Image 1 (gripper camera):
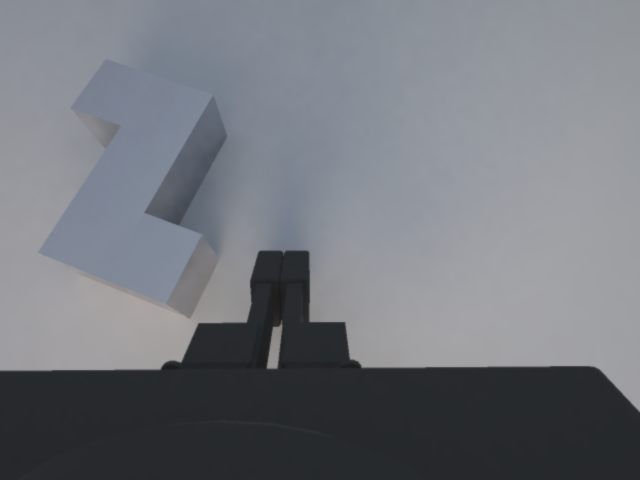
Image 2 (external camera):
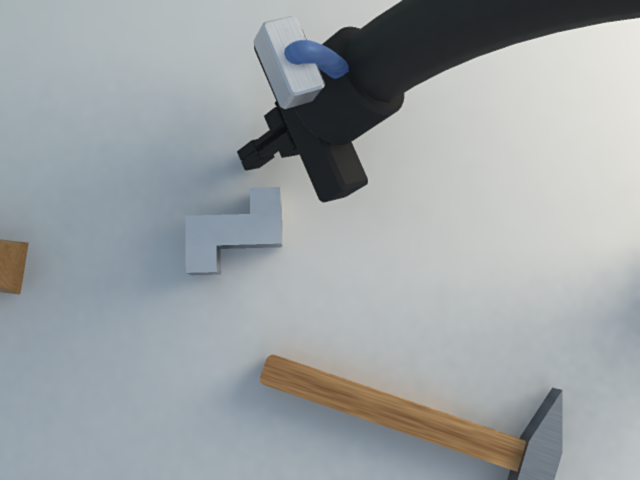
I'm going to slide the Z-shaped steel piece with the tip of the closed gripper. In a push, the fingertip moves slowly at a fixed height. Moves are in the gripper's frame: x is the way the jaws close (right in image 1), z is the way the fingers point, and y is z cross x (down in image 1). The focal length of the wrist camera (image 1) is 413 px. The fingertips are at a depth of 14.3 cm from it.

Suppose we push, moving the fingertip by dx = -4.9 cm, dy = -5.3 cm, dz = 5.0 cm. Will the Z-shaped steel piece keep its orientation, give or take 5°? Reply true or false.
false
